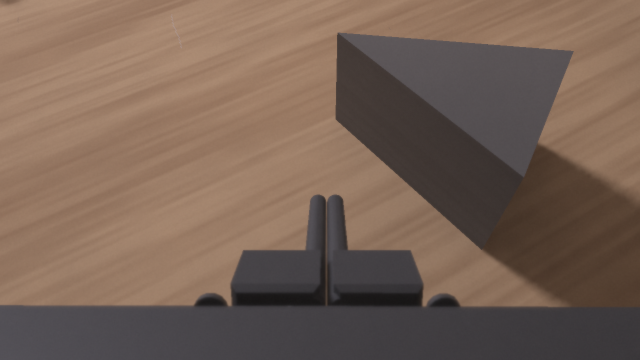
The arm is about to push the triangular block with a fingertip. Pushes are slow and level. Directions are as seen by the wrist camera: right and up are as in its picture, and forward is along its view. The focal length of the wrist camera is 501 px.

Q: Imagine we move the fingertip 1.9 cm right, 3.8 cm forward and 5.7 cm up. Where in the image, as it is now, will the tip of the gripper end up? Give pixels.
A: (382, 52)

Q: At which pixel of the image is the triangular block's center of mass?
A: (458, 127)

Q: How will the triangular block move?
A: It slides, and turns clockwise by about 30° (seen from above).
